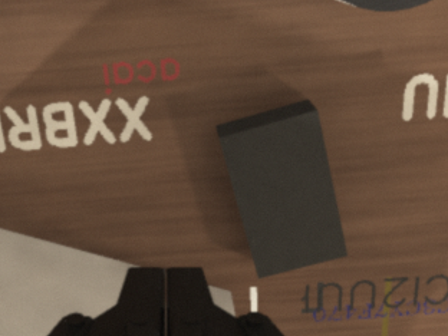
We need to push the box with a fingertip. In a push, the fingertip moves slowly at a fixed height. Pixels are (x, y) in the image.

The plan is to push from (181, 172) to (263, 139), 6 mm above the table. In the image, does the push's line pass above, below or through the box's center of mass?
Above it

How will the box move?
It slides, and turns clockwise by about 35° (seen from above).
